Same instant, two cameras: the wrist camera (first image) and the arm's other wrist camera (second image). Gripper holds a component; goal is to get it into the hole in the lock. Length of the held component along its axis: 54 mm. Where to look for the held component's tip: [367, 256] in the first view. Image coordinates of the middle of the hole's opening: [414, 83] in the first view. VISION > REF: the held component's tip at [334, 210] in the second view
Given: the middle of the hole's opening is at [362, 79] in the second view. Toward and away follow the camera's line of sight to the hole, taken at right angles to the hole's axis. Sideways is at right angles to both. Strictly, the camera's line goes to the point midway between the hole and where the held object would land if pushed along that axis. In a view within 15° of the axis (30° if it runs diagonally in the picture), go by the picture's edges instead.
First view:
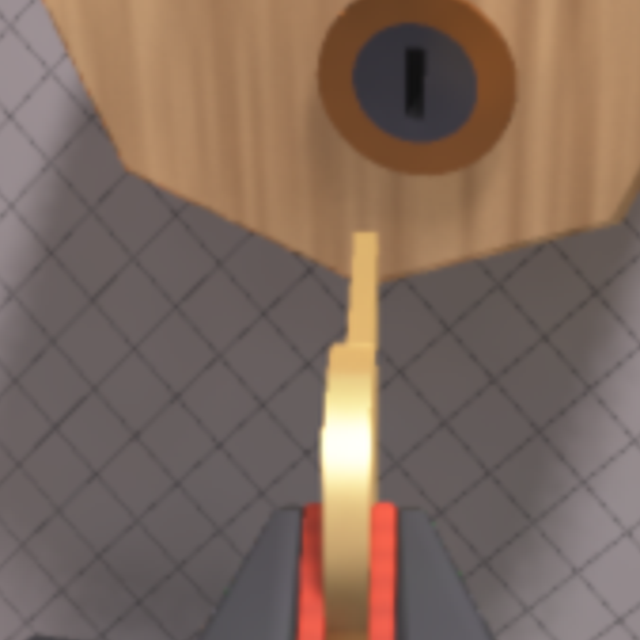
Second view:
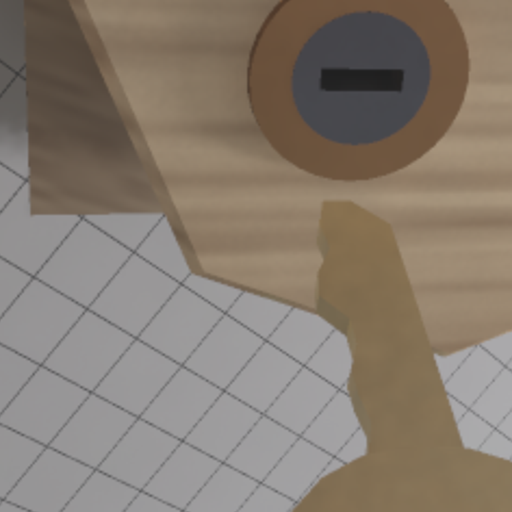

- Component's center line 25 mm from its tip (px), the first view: [359, 397]
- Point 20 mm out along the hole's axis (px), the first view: [368, 157]
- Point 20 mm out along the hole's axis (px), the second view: [417, 176]
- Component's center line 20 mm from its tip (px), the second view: [386, 381]
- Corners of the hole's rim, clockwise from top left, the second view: [321, 68], [404, 69], [401, 91], [319, 90]
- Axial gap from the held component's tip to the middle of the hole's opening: 24.4 mm
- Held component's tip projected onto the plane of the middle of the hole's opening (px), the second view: [276, 86]
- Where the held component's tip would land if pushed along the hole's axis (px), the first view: [422, 155]
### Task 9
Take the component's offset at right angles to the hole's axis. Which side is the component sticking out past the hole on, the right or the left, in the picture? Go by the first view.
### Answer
right
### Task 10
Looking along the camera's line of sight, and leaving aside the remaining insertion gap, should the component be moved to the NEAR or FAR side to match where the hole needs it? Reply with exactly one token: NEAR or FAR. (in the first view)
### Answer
NEAR
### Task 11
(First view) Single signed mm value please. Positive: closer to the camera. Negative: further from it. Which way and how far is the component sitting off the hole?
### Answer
-7.3
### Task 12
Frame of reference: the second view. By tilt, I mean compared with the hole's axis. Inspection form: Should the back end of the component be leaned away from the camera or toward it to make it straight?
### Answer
The back end should be leaned 11.5° toward the camera.
